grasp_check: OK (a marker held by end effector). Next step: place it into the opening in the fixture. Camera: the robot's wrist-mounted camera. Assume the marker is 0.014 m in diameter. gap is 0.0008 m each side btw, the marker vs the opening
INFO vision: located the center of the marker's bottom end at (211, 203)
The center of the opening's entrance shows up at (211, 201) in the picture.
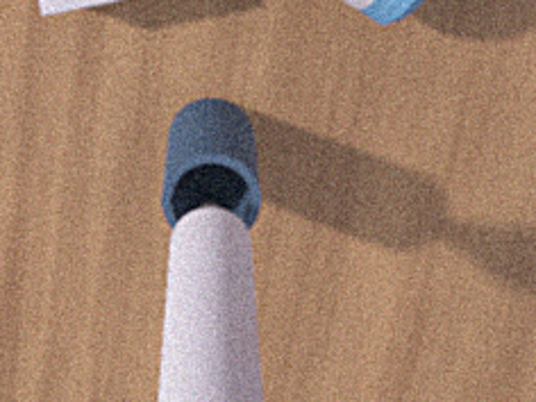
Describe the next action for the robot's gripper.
It's lined up and straight, so slide it straight in.
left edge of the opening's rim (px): (170, 201)
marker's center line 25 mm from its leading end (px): (211, 258)
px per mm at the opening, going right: 5.3
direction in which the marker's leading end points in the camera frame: [0.00, -0.39, 0.92]
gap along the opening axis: 0.2 mm
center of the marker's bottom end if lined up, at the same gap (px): (211, 201)
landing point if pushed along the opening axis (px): (211, 203)
